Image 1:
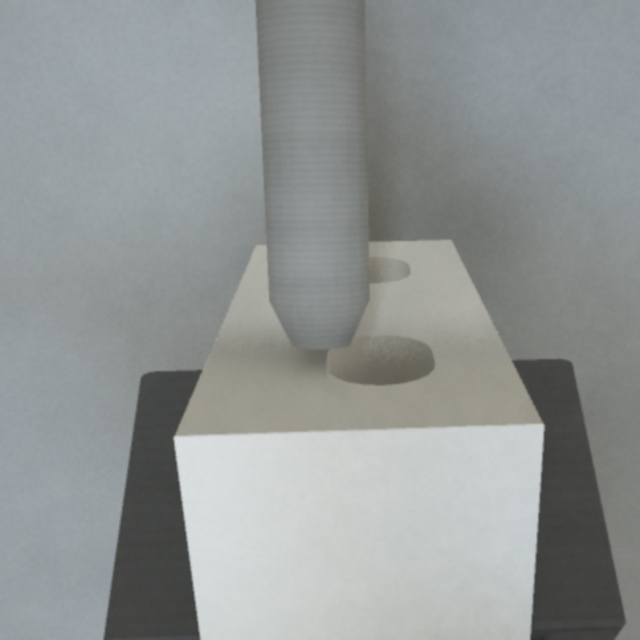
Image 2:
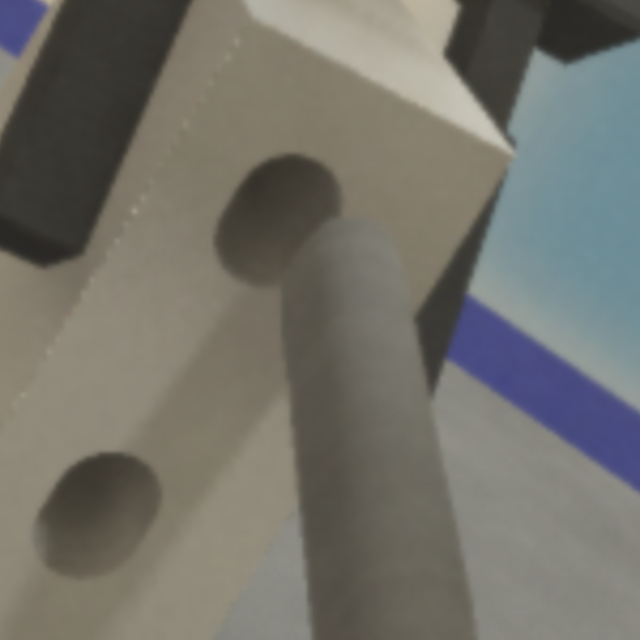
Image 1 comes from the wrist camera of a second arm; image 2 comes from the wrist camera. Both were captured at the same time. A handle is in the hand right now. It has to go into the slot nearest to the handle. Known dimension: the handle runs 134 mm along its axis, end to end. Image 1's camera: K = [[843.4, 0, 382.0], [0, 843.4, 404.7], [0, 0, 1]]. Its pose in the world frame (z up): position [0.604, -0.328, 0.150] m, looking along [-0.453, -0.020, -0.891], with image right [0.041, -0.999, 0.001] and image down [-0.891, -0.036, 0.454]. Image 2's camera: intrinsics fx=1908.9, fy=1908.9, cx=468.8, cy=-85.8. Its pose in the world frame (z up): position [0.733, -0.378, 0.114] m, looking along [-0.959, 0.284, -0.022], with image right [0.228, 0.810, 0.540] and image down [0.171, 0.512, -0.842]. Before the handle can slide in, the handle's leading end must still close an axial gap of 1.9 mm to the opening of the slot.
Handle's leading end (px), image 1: (321, 342)
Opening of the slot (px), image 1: (380, 358)
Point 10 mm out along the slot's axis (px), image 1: (378, 251)
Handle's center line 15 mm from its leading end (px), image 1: (316, 170)
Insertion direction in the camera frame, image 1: [0.02, 0.91, 0.41]
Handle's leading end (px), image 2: (335, 250)
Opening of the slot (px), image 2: (278, 221)
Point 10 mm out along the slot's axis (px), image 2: (297, 269)
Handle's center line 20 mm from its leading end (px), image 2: (356, 387)
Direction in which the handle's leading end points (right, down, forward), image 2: [-0.15, -0.38, 0.91]
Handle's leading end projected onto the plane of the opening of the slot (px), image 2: (331, 241)
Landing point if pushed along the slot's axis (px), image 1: (322, 362)
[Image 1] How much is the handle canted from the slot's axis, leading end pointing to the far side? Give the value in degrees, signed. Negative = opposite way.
-10
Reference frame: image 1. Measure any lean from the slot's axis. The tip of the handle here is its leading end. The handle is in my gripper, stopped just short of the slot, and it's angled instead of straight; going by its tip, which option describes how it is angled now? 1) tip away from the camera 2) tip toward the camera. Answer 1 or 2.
2
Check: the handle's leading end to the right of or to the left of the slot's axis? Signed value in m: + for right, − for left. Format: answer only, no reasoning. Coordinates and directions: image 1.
-0.0053
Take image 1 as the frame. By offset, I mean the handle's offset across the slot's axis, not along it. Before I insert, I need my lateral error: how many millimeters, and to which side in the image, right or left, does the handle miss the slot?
5.3 mm, left
